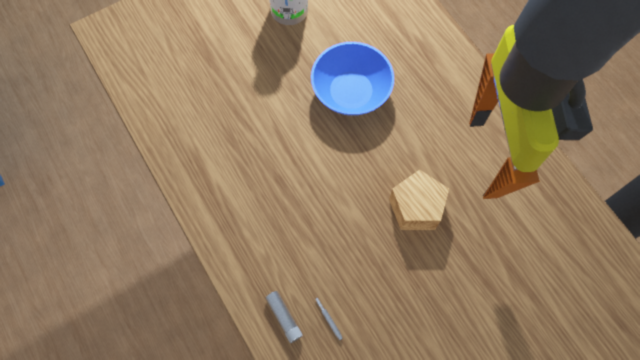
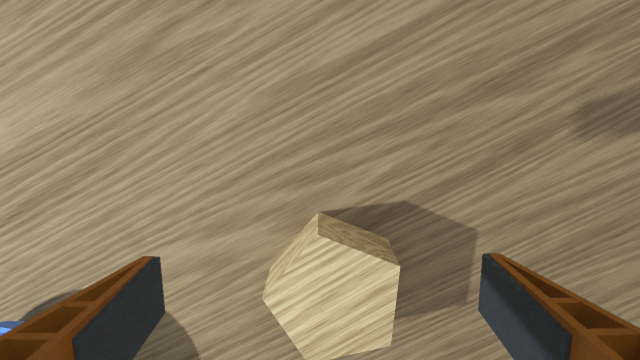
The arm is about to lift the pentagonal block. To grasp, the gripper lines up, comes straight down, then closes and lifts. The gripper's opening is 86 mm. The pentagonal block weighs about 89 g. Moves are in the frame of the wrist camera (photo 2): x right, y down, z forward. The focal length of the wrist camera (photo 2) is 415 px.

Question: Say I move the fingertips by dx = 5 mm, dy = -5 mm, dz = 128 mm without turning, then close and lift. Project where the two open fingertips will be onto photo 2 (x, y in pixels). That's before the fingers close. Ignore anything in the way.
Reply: (255, 221) and (403, 220)

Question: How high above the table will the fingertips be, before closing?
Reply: 11 mm

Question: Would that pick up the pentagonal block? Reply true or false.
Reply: false

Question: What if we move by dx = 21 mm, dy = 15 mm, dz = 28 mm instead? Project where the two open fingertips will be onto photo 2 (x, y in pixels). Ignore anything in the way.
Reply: (257, 306) and (509, 304)

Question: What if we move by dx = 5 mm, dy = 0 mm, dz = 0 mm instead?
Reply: (182, 284) and (499, 282)

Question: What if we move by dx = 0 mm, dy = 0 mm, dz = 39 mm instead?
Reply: (203, 257) and (438, 255)

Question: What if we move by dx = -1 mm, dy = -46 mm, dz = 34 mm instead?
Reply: (197, 129) and (441, 127)

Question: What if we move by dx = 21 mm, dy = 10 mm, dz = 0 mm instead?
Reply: (240, 320) and (556, 318)

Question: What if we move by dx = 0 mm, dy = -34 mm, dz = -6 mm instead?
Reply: (154, 156) and (488, 153)

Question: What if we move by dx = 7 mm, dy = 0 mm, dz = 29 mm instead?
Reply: (216, 263) and (469, 261)
